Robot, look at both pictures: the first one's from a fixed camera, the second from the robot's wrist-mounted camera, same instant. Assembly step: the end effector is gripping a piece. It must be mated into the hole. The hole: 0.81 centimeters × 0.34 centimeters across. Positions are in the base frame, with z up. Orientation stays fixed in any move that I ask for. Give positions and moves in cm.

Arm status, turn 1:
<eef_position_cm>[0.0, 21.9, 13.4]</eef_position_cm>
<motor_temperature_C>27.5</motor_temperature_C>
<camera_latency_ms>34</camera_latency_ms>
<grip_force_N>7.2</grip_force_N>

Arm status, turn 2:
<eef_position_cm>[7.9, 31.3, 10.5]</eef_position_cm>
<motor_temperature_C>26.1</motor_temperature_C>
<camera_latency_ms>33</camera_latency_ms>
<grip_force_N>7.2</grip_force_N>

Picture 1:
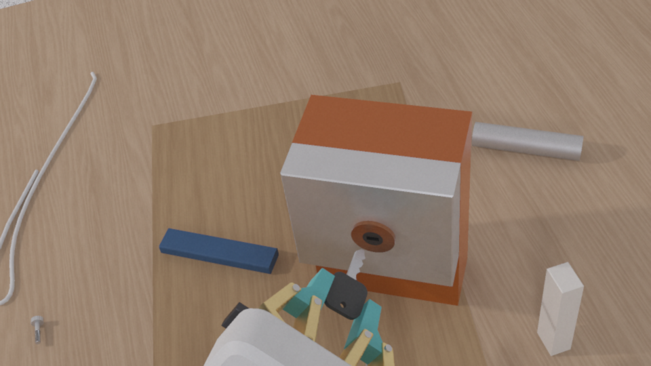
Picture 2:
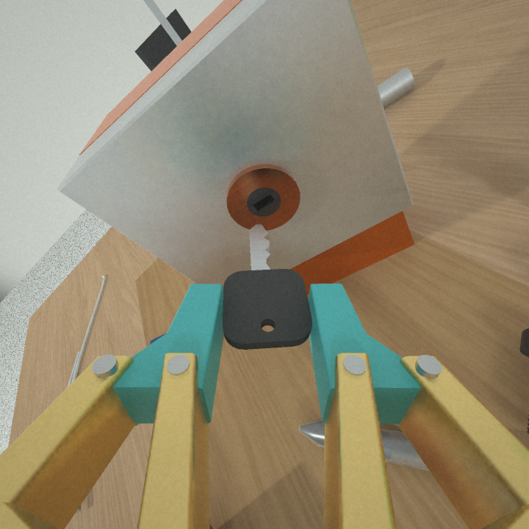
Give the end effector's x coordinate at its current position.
7.9
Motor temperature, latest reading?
26.1 C
